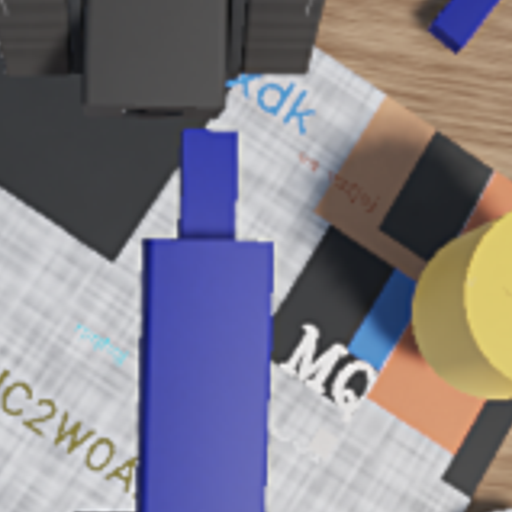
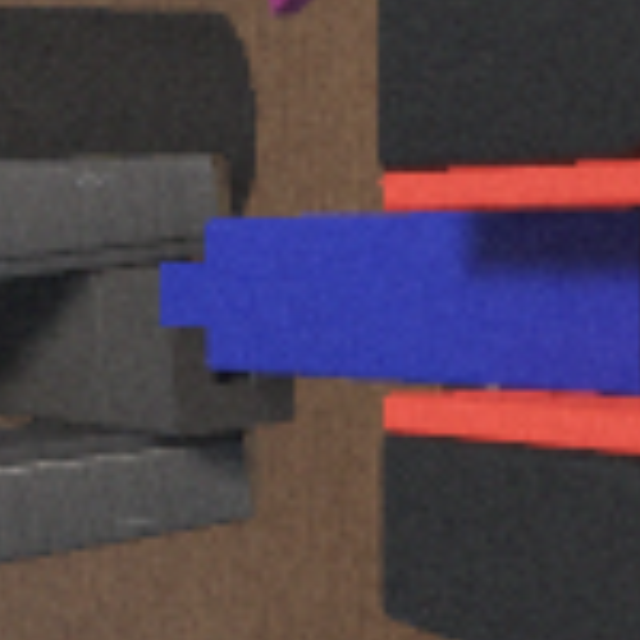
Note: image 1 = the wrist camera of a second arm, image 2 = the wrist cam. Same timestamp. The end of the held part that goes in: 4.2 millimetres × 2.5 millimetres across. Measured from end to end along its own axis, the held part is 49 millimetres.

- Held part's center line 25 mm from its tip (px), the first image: (200, 456)
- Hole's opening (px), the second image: (231, 347)
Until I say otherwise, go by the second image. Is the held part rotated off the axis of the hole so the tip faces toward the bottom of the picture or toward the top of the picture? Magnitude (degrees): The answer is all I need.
0 degrees
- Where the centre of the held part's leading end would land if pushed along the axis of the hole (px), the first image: (209, 106)
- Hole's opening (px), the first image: (152, 112)
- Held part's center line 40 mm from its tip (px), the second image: (562, 299)
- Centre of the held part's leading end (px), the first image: (208, 131)
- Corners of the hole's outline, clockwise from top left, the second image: (209, 314), (248, 309), (253, 379), (215, 384)
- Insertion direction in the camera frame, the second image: [-0.55, -0.01, 0.83]
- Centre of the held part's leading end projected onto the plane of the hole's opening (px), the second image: (161, 292)
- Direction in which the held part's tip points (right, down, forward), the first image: [0.02, -1.00, 0.05]
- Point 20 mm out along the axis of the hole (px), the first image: (146, 360)
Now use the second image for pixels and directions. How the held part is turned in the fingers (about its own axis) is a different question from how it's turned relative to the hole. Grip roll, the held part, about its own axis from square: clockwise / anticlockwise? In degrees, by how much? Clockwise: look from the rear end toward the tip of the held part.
Can't tell exactly from this view: somewhere between 23 degrees clockwise and 6 degrees anticlockwise. I'd look again from closer, or from another side.
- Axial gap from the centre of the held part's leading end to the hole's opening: 2 mm
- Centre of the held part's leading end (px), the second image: (175, 292)
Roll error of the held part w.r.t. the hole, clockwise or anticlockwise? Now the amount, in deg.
Can't tell exactly from this view: probably between 21 degrees clockwise and 8 degrees anticlockwise. A closer look or another angle would help.
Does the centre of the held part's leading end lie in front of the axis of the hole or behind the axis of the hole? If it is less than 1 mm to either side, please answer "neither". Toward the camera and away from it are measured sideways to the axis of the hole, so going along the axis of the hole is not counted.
In front
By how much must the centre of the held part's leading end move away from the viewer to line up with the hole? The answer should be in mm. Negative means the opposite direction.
6
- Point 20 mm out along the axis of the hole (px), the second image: (405, 355)
